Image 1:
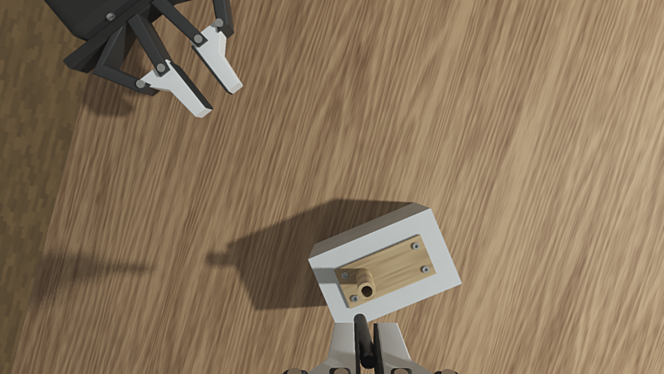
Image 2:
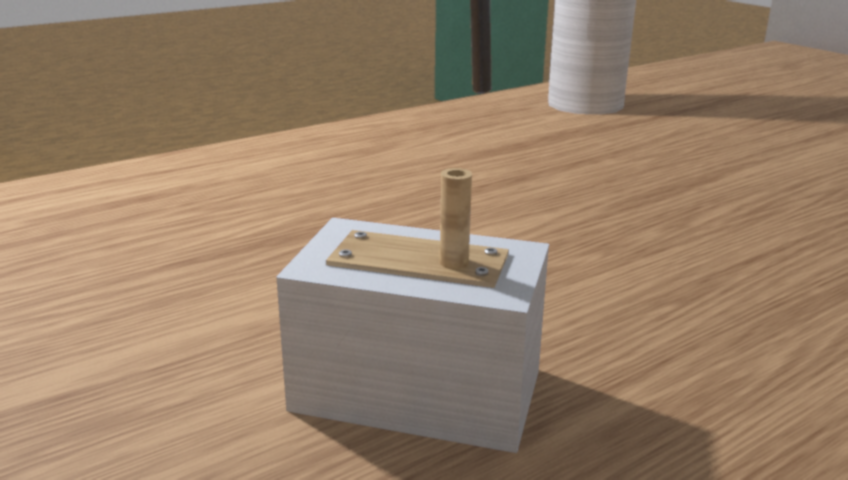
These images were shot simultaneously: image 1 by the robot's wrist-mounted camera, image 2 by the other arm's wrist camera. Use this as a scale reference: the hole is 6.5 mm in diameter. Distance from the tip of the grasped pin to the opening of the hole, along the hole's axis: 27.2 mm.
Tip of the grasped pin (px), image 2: (482, 91)
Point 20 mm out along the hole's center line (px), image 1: (369, 303)
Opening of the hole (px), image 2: (456, 173)
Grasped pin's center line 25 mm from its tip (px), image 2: (480, 12)
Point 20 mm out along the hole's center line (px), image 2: (458, 114)
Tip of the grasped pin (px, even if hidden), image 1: (359, 319)
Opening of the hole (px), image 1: (366, 291)
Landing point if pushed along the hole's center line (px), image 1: (357, 301)
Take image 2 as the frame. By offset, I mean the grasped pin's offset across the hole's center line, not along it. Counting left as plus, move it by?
7.3 mm
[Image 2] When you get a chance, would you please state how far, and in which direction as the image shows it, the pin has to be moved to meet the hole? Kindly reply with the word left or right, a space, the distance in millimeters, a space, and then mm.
left 7.3 mm
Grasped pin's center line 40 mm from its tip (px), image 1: (366, 351)
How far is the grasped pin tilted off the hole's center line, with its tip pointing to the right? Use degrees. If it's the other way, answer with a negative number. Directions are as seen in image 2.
3.4
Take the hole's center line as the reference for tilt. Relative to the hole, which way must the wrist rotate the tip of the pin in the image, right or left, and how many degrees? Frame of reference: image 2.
Left, 3.4 degrees
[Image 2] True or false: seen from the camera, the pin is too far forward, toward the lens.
False
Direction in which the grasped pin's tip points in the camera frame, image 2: [0.05, 0.89, 0.45]
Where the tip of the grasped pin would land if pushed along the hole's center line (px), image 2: (478, 172)
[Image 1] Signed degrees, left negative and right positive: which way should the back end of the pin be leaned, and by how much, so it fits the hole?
-2.0°
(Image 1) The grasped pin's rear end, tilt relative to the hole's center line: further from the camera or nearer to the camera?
Nearer
